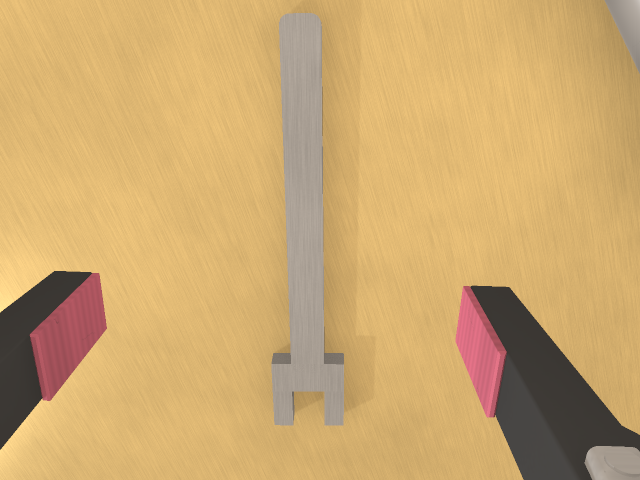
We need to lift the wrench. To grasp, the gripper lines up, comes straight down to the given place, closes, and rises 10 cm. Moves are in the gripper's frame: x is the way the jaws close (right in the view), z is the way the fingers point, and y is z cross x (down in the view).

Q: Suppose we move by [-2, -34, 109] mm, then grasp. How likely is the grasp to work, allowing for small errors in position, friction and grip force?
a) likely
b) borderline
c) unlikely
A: c
